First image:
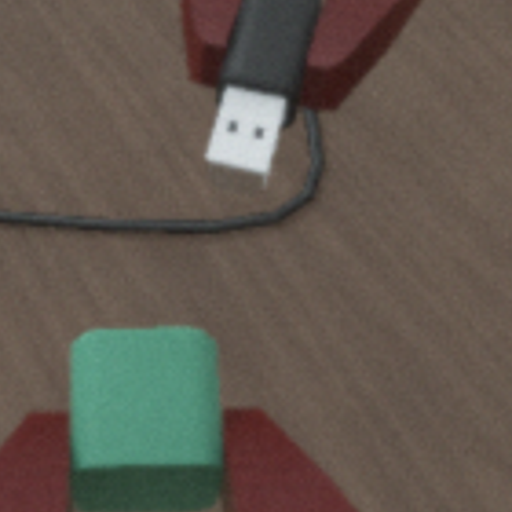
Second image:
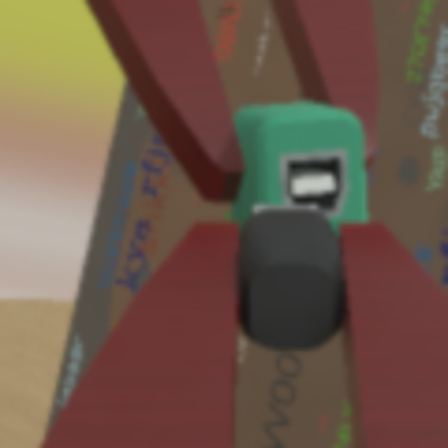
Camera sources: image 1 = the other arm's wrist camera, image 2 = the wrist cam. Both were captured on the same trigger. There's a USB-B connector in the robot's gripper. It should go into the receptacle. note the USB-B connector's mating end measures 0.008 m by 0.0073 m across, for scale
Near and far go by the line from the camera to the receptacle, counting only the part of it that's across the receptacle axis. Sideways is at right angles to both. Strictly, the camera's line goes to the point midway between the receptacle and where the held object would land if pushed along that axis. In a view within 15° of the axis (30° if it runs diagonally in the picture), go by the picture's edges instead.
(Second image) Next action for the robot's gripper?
Tilt the USB-B connector's tail end 9 degrees toward the top of the picture and 15 degrees to the far side, pivoting on its leading end. Twist it 3 degrees counterclockwise, as seen from its tail end. Move the USB-B connector 7.6 mm toward the top of the picture and 10.6 mm to the far side. Then slide it straight in.
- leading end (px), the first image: [234, 180]
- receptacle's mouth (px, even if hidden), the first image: [142, 357]
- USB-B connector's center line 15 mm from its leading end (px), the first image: [260, 88]
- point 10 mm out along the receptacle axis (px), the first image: [140, 281]
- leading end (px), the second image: [285, 234]
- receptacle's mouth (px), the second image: [314, 185]
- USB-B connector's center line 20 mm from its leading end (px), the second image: [289, 271]
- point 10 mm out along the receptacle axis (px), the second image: [338, 195]
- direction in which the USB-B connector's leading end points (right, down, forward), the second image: [-0.02, 0.05, 1.00]
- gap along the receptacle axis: 24.9 mm
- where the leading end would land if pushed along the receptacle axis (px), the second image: [231, 205]
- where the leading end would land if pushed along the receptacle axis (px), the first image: [247, 360]
